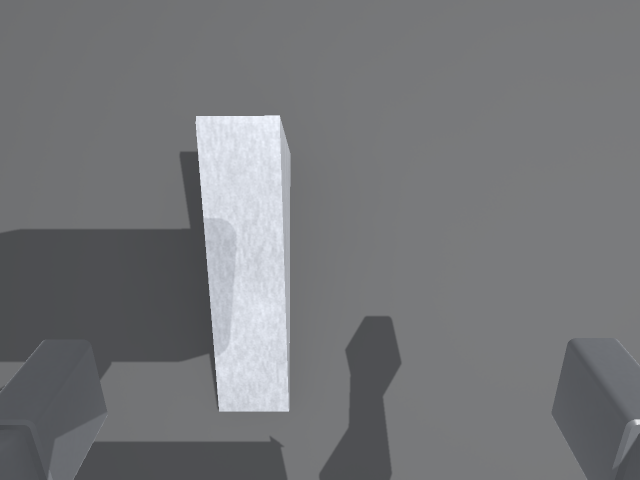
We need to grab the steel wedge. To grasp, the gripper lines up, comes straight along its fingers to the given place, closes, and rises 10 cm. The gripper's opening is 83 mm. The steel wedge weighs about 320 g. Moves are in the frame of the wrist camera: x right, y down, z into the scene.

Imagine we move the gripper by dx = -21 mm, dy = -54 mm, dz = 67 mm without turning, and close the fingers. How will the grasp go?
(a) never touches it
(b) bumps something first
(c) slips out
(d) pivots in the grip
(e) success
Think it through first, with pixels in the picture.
Open fingertips: (127, 147) and (391, 145)
Their height above the table: 15 mm
Way in: clear.
The fingers overlap it by 23 mm from their tips.
Width at the pads: 22 mm
Once gripped, the pads press on it head-on.
Weight: about 320 g
Center of mass: (250, 238)
The pads can hold that.
Answer: e

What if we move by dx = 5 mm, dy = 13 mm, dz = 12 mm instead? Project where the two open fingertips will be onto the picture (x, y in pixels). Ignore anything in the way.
(152, 423) and (556, 423)
